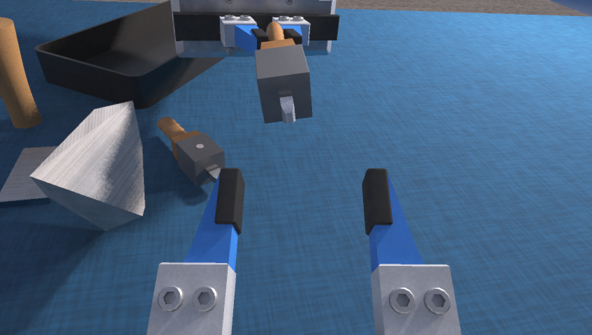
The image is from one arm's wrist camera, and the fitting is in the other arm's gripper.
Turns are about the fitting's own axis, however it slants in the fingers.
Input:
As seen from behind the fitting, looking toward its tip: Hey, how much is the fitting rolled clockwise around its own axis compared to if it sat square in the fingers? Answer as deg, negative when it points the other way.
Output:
11.4
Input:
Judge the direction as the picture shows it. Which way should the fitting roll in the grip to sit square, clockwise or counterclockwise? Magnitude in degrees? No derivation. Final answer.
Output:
Clockwise, 11.4°
